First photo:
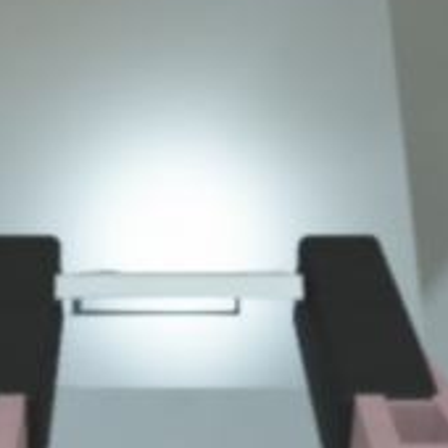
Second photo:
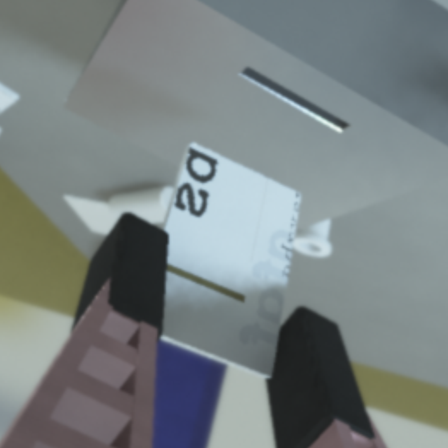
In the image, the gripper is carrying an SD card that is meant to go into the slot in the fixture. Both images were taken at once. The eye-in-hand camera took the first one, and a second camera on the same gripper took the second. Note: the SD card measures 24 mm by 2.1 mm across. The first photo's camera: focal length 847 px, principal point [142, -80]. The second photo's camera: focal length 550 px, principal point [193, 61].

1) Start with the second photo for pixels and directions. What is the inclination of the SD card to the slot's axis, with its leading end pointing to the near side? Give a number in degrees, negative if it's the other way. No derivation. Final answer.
1
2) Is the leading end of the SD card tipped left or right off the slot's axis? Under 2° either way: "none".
Left
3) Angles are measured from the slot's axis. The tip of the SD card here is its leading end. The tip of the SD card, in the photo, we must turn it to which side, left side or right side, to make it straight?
right
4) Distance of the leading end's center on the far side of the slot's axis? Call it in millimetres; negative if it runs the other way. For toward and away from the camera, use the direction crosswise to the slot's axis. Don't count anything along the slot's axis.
2
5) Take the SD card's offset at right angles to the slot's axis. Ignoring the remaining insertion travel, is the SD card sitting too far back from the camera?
Yes.
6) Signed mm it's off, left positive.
6 mm
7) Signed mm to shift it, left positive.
-6 mm
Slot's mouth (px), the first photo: [155, 303]
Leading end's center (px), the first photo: [189, 278]
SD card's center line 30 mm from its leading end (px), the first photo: [178, 286]
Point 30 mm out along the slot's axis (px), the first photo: [148, 318]
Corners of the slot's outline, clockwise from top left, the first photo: [72, 291], [239, 292], [240, 315], [71, 314]
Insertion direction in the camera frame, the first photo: [0.04, 0.36, 0.93]
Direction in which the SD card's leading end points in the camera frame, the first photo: [0.09, 0.36, 0.93]
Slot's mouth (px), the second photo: [296, 100]
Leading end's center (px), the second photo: [245, 169]
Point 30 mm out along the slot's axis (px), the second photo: [262, 240]
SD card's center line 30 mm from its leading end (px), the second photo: [205, 339]
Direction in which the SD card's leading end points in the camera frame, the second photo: [0.26, -0.78, 0.57]
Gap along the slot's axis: 17 mm
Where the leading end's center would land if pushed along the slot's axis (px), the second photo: [265, 96]
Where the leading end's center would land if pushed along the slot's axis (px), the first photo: [188, 274]
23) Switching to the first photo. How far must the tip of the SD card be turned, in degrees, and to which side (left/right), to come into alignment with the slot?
3 degrees, left
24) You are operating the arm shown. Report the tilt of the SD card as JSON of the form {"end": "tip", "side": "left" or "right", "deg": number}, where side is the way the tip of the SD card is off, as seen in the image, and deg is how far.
{"end": "tip", "side": "right", "deg": 3}
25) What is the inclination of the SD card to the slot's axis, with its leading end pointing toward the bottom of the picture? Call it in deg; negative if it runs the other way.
0
